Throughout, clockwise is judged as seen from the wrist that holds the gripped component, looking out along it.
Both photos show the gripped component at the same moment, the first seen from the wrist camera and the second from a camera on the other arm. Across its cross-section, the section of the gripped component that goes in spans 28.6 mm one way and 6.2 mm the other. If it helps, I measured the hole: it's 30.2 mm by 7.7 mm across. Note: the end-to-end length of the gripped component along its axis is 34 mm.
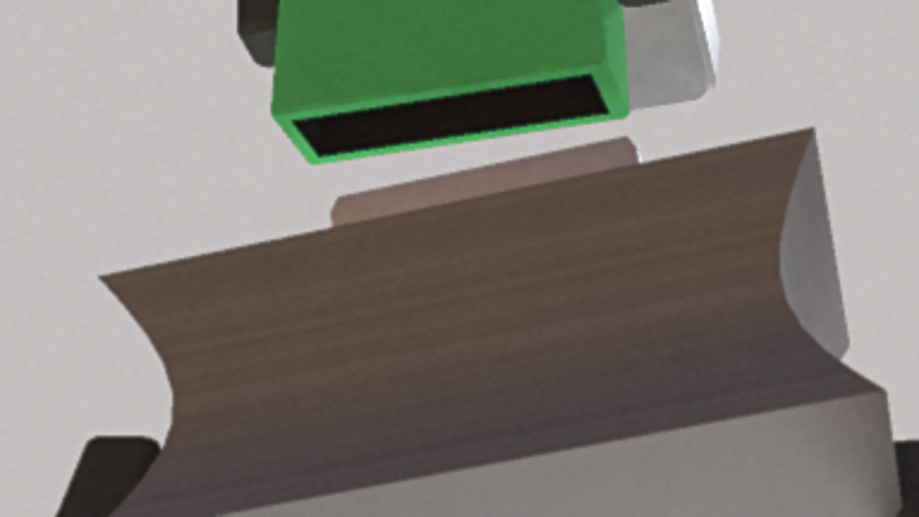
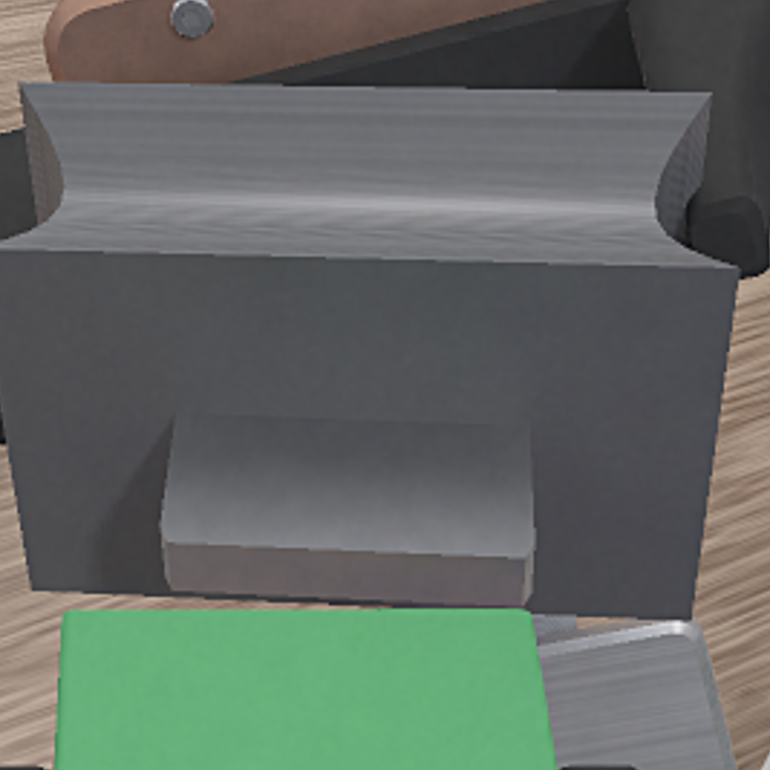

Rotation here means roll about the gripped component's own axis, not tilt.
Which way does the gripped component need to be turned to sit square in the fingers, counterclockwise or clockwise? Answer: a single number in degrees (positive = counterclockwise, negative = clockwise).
-15
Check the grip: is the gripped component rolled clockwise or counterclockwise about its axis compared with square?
Counterclockwise
